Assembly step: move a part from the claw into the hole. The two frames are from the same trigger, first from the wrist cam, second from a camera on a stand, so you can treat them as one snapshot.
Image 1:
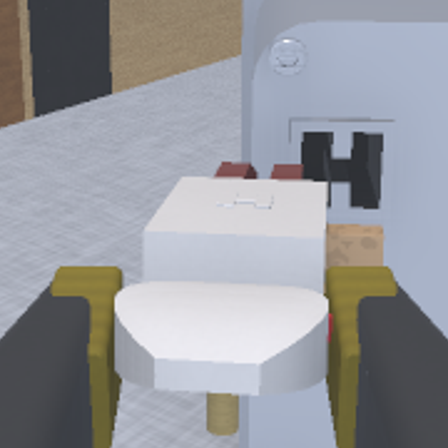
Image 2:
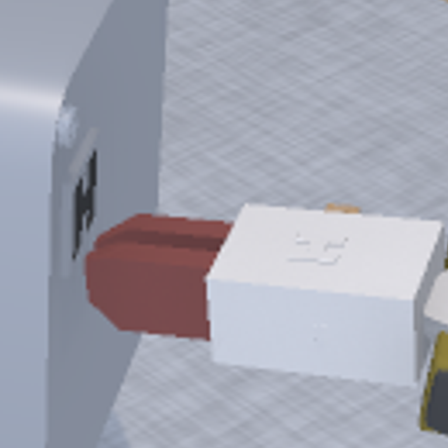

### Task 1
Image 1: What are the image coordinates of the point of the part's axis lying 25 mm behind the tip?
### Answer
(250, 239)

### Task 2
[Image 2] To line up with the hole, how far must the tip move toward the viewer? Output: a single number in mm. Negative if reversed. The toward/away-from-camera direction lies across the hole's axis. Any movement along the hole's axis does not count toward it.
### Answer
-8.6

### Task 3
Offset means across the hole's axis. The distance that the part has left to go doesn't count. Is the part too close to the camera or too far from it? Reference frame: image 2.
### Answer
Too close

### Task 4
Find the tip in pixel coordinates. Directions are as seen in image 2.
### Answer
(93, 267)

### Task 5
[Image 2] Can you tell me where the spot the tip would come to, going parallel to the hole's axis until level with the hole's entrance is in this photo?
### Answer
(63, 262)

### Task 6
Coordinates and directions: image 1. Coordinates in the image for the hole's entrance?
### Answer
(341, 170)

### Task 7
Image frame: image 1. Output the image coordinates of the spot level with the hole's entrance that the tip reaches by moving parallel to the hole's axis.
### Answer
(264, 184)

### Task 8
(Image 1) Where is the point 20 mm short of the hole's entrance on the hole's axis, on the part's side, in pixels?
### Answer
(351, 218)

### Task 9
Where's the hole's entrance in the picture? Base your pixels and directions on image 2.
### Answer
(85, 203)

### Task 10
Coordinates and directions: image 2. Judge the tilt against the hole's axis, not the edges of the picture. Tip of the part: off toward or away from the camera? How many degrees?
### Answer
Away, 7.7°

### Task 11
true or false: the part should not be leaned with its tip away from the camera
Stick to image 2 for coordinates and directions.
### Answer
true

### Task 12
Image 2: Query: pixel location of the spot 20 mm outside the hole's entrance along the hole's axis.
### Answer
(219, 225)

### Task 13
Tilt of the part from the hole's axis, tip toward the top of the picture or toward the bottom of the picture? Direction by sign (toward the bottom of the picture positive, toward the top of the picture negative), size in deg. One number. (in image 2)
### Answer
+3.7

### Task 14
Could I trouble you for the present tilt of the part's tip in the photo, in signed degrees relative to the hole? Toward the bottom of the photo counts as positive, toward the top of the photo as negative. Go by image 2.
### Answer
+3.7°

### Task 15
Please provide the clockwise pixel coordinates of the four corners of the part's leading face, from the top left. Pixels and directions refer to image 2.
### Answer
(98, 234), (103, 274), (88, 300), (83, 260)

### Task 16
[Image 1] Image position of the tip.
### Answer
(264, 194)
